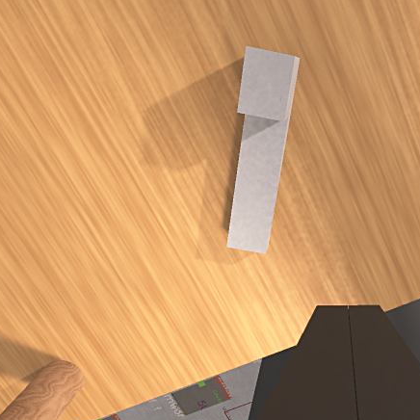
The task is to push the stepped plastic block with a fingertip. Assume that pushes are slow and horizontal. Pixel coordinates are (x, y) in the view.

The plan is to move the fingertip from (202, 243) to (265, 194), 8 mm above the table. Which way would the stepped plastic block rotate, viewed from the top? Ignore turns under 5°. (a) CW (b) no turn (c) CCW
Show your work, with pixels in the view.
In the view, it goes mostly right.
The center of mass is at (263, 134).
The push's line passes below the center of mass.
Pushing right, below the center of mass, turns it counterclockwise.
Answer: c
